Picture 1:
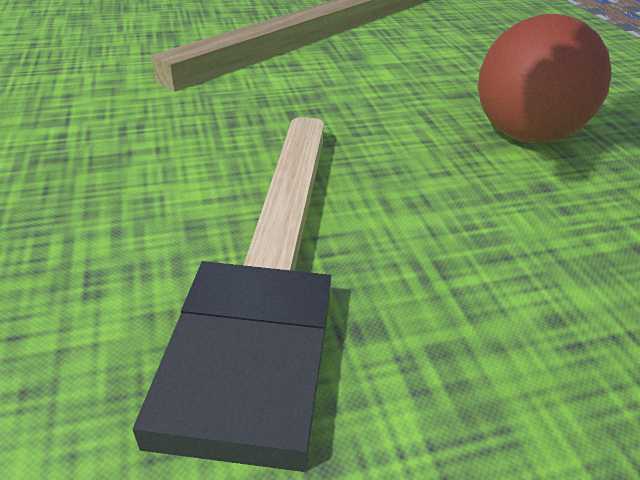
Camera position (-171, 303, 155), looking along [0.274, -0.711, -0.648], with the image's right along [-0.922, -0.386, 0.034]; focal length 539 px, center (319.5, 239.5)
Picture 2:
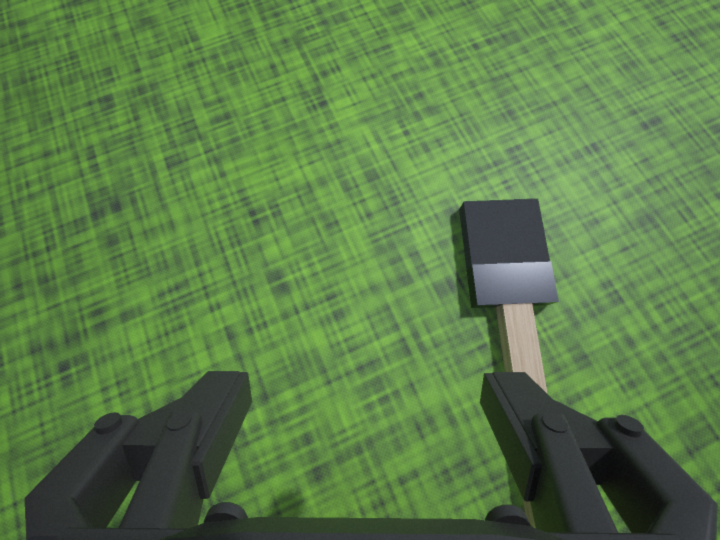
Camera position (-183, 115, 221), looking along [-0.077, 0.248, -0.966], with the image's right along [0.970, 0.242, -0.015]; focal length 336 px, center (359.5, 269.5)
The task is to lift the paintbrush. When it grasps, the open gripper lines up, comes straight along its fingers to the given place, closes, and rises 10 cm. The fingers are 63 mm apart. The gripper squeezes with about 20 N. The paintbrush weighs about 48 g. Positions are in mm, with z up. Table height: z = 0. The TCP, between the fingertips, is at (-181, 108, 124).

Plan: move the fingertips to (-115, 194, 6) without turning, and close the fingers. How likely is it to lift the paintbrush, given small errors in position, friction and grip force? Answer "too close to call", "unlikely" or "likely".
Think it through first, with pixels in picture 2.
Open fingertips: (445, 266) and (541, 265)
Their height above the table: 6 mm
Way in: a finger hits the paintbrush at (554, 278).
Answer: unlikely
